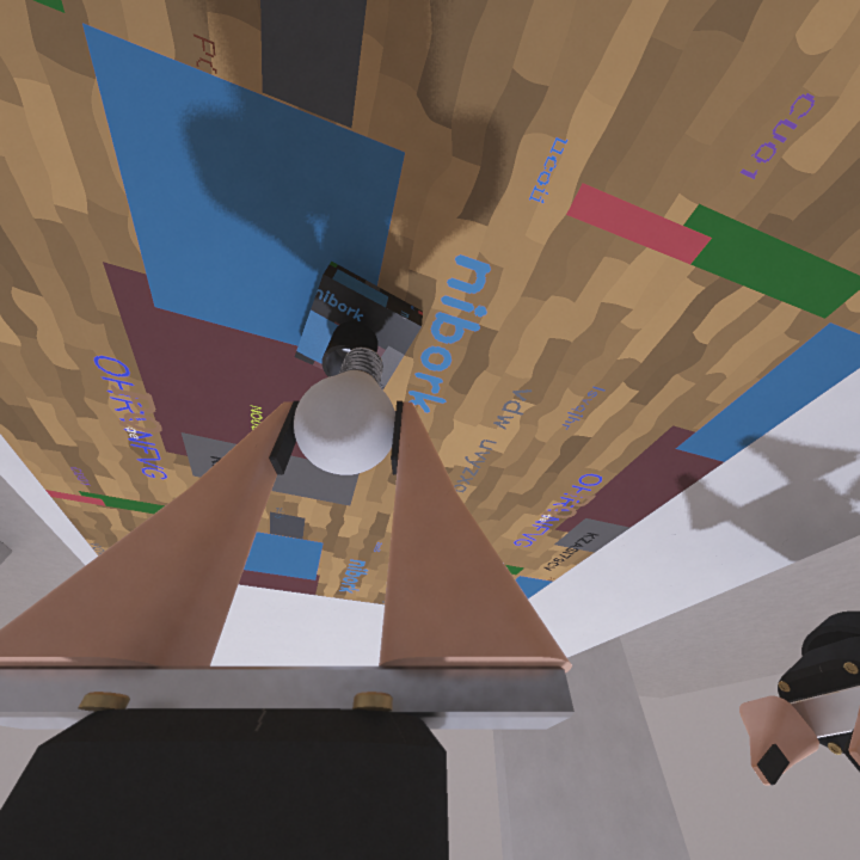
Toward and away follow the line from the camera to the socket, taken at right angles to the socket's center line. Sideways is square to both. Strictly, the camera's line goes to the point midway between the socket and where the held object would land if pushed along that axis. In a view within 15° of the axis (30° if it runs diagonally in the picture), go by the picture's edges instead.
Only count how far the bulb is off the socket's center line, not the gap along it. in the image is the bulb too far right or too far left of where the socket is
too far right

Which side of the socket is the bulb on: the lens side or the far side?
the lens side
